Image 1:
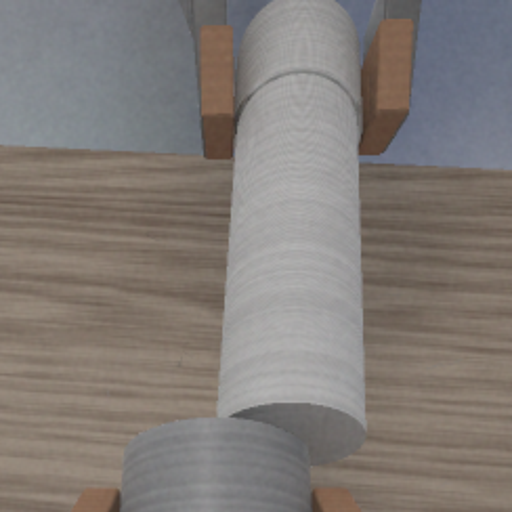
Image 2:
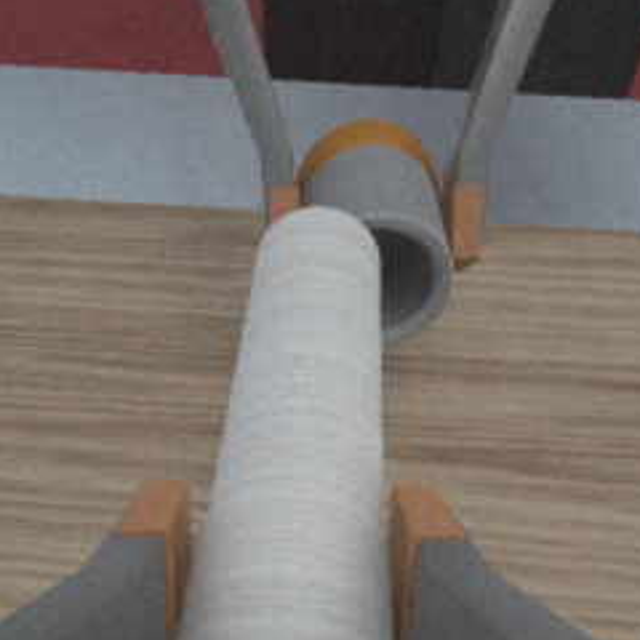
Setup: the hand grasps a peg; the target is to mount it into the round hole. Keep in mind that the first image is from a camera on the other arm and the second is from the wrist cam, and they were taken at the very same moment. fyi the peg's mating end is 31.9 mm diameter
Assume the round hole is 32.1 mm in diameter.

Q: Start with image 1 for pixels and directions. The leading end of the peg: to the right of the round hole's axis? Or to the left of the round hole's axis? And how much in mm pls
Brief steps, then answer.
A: Tip at (289, 439), round hole at (216, 459)
Gap along the axis ≈ 1.2 mm
Pushed straight in, it lands at (289, 444)
Its miss has a component of 73.6 px to the right
Scale that way ≈ 4.52 px/mm
Offset = 73.6 / 4.52 = 16.3 mm
Answer: 16.3 mm right

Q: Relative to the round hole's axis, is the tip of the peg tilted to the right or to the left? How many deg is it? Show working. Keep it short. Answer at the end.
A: Tip at (289, 439)
50 mm back along its center line: (293, 253)
If it were straight, that would be at (280, 253)
The difference has a component of 13.0 px to the right
At about 4.12 px/mm, that's 13.0 / 4.12 = 3.2 mm
Its back end leans asin(3.2 / 50) = 4° that way, so its tip points to the left
Answer: 4° left

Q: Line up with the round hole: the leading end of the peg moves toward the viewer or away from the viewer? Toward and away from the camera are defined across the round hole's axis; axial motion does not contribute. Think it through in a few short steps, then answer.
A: Image 1: tip at (289, 439), round hole at (216, 459)
Image 2: tip at (318, 264), round hole at (375, 288)
Let g be the gap along the axis, d the offset away from image 1's camera, and s the offset to the right in image 1
s ≈ 16.3 mm
In image 1 it looks 4.3 mm out along the axis: 0.92 g - 0.39 d + 0.03 s = 4.3
In image 2 it looks -8.1 mm out along the axis: 0.57 g + 0.79 d - 0.2 s = -8.1
Solving: g = 1.2 mm, d = -7.0 mm
Answer: away
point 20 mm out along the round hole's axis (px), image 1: (216, 382)
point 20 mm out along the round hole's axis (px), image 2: (381, 335)
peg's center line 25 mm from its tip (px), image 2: (312, 324)
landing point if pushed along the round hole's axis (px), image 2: (318, 262)

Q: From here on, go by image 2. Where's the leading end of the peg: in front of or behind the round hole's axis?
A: in front

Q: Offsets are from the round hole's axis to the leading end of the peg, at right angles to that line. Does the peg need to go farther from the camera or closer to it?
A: Farther from the camera, by 9.8 mm.
